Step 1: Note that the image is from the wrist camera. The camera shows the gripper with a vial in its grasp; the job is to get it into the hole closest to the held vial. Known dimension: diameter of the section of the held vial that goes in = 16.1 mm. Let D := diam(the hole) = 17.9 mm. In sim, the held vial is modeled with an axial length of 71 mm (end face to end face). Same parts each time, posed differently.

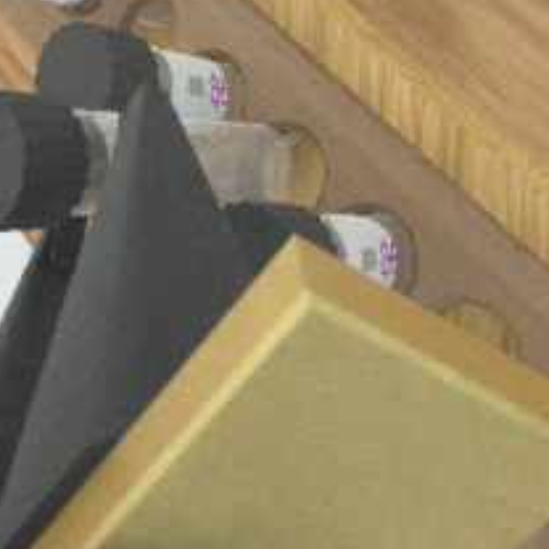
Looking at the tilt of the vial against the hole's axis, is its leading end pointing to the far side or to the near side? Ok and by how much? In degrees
Far side, 1.7°
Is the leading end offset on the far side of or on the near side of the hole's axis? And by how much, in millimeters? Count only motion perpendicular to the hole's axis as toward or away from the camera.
Far side, 1.8 mm
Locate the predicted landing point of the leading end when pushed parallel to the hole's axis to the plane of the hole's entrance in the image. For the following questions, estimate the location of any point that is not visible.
(273, 166)
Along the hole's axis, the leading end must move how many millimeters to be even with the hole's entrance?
5.6 mm

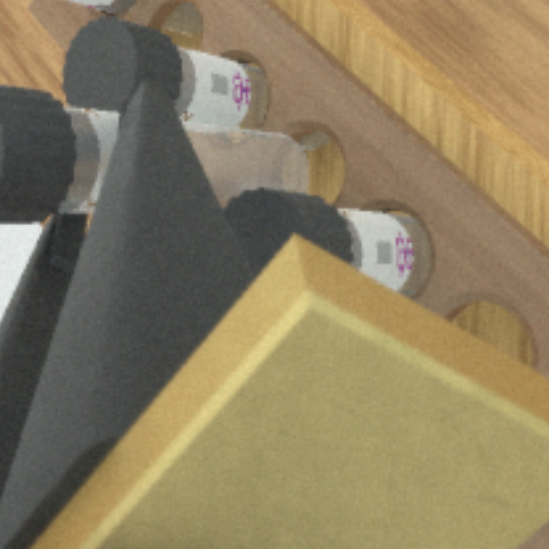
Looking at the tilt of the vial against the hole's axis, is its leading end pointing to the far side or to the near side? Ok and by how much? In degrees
Near side, 2.5°
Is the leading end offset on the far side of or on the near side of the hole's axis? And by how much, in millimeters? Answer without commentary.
Near side, 2.3 mm
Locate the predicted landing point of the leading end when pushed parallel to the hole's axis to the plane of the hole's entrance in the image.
(309, 180)
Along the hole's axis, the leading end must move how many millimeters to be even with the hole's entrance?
10.9 mm

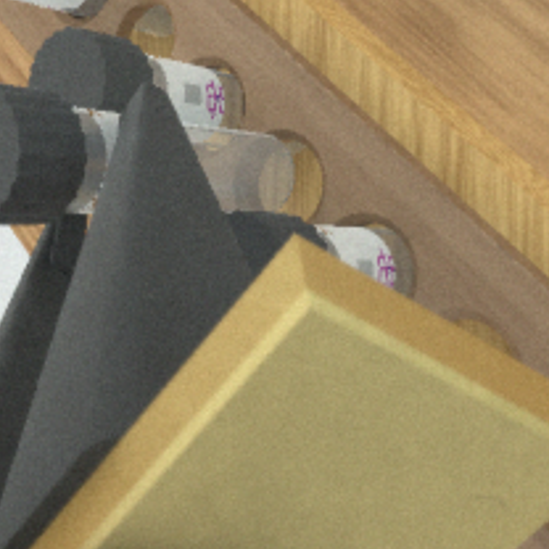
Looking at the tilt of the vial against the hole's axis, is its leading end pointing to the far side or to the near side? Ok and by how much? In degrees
Far side, 0.7°
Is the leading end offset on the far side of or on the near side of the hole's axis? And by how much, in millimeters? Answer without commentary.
Far side, 2.2 mm
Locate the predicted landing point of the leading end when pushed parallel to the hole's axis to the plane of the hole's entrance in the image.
(269, 175)
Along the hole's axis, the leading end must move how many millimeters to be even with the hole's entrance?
2.5 mm

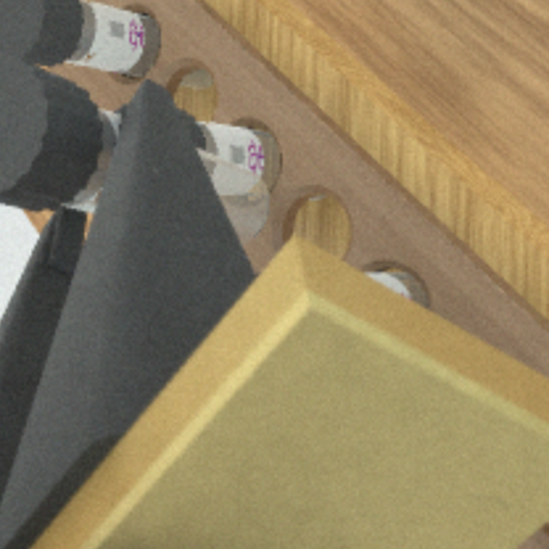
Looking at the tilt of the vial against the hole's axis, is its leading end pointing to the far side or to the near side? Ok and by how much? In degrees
Far side, 7.9°
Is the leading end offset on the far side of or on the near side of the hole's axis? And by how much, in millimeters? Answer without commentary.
Near side, 2.5 mm
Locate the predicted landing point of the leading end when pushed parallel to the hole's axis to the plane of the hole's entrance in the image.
(321, 212)
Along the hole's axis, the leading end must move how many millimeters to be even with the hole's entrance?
32.6 mm

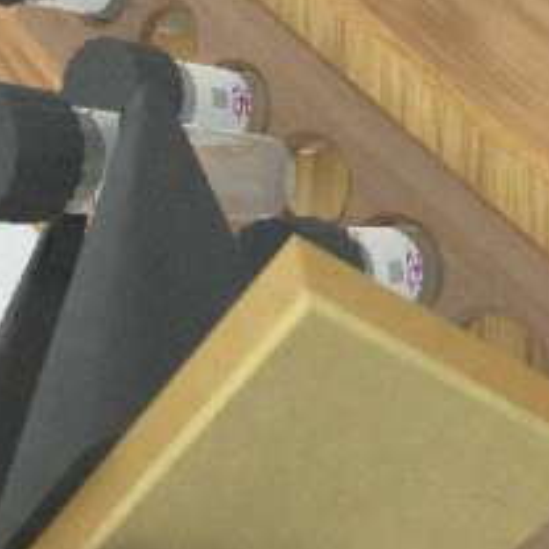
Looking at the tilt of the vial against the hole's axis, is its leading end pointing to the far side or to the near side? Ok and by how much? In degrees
Near side, 0.2°
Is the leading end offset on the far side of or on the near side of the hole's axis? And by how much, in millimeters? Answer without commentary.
Far side, 3.2 mm
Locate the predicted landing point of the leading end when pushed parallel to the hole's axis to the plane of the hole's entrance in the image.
(291, 179)
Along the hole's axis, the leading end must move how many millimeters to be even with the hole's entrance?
9.6 mm

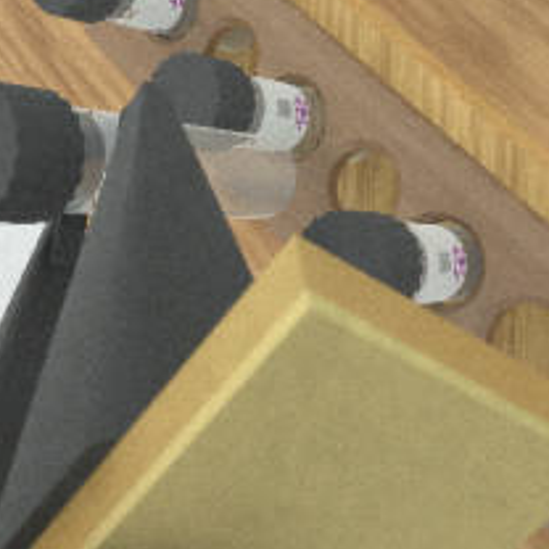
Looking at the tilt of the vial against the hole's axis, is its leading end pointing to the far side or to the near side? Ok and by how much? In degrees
0.0°
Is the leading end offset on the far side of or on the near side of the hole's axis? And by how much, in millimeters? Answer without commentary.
0.0 mm
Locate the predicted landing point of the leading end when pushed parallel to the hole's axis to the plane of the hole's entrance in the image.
(357, 186)
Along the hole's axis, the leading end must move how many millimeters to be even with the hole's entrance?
36.6 mm

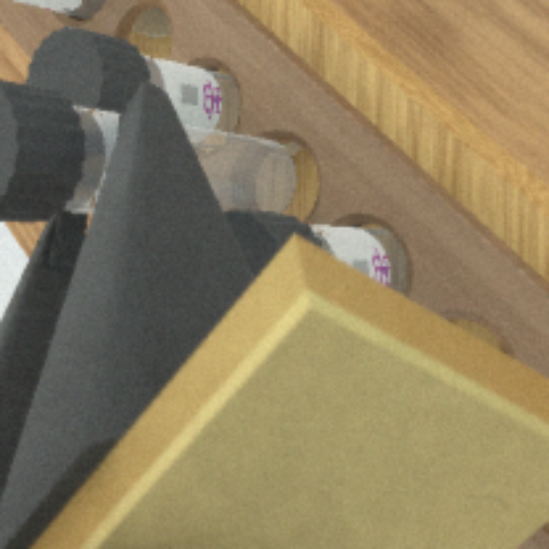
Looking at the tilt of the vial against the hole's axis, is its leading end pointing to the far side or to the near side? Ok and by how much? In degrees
0.0°
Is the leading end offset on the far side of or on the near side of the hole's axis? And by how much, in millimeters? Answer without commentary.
Far side, 0.7 mm
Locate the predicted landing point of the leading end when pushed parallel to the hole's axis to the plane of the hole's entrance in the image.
(271, 181)
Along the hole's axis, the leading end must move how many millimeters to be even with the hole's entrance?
2.6 mm

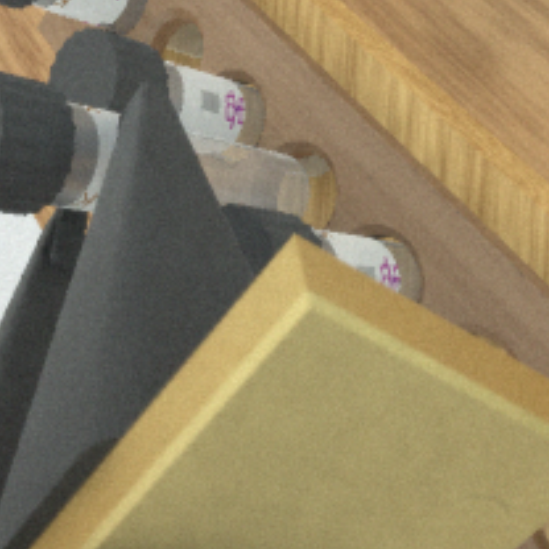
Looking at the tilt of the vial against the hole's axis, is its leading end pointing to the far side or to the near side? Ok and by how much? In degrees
0.0°
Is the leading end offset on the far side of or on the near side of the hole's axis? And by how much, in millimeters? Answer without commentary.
Near side, 0.1 mm
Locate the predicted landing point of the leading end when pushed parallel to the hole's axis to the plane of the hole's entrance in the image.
(292, 198)
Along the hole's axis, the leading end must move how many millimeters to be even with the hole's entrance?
4.3 mm
